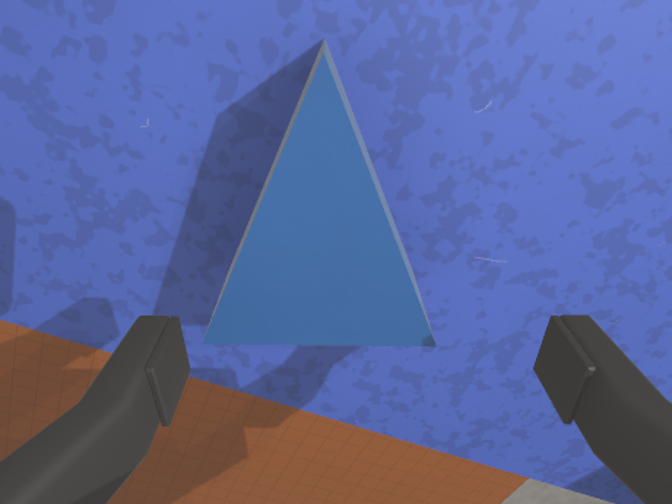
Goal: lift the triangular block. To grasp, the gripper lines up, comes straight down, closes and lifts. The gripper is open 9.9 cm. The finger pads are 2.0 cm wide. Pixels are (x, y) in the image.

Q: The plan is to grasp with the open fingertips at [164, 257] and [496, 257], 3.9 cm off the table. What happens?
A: It's held firmly, and lifts cleanly.
